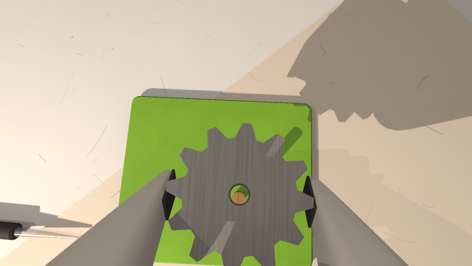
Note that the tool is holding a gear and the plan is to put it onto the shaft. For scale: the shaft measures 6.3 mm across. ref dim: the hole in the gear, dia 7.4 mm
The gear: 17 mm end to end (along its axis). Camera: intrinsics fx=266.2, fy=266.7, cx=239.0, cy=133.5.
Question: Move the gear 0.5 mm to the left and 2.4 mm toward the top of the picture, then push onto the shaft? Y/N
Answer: No. That move goes the wrong way. Shift the gear 0.5 mm to the left and 2.4 mm toward the bottom of the picture. Then push it straight on.
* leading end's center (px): (239, 194)
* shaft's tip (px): (238, 198)
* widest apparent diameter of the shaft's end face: 14 px
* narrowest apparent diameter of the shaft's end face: 13 px
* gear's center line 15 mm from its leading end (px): (239, 194)
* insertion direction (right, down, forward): [0.00, 0.19, 0.98]
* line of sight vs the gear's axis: 0°
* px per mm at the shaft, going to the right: 2.2
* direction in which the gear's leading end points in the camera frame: [0.00, 0.22, 0.97]
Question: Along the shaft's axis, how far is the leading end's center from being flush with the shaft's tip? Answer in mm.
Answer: Unclear when looking along the axis: about 8 to 21 mm. A side view would help.
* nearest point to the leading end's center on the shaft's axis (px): (238, 200)
